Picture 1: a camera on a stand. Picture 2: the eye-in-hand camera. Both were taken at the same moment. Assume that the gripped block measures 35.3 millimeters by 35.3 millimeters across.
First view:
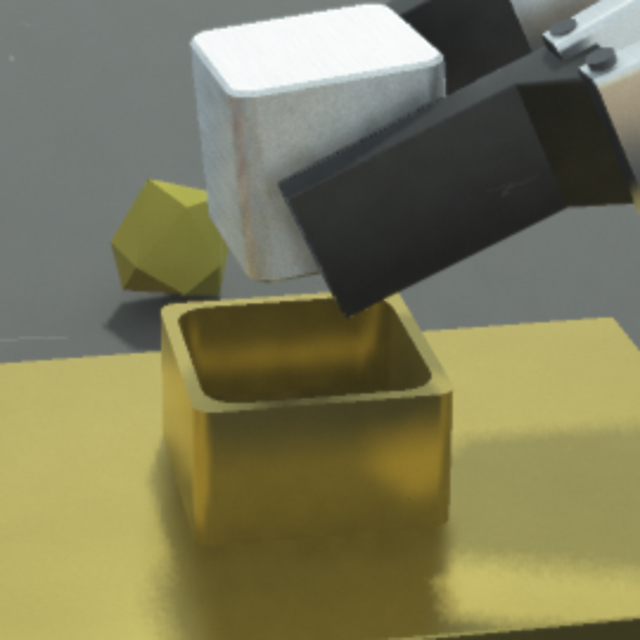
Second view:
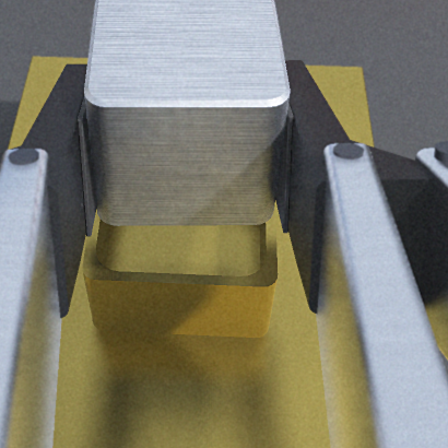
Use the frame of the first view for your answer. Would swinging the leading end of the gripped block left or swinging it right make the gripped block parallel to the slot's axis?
Left
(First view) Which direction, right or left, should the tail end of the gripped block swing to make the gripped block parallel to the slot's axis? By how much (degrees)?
5° right
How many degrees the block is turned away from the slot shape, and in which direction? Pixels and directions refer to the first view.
4° counterclockwise
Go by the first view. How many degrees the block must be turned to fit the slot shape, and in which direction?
4° clockwise
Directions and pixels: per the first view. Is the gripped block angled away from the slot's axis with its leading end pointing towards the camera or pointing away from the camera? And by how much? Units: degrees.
1° away
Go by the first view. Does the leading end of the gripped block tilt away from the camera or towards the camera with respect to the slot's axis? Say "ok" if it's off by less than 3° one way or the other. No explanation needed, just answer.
ok
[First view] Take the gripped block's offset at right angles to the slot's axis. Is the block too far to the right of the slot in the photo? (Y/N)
Y
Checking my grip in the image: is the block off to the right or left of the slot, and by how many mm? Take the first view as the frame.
Right, 5 mm
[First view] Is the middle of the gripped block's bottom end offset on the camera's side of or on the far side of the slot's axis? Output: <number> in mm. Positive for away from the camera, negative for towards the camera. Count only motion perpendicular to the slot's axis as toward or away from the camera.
+1
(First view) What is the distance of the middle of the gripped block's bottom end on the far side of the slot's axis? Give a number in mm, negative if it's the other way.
+1
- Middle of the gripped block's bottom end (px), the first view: (329, 229)
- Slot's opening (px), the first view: (301, 346)
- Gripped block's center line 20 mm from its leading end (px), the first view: (319, 118)
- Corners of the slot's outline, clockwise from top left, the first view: (173, 309), (385, 293), (440, 387), (207, 406)
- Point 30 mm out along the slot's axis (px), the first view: (302, 182)
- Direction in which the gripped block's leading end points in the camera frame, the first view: [0.10, 0.93, 0.35]
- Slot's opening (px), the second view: (183, 202)
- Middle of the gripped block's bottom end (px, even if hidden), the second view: (184, 163)
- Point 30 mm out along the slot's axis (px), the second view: (183, 117)
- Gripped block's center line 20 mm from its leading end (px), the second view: (185, 91)
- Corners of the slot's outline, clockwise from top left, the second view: (112, 137), (263, 143), (267, 277), (92, 270)
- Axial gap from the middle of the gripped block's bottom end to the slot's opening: 21 mm
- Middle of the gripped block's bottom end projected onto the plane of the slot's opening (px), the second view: (184, 219)
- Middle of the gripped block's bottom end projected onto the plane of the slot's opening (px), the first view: (328, 343)
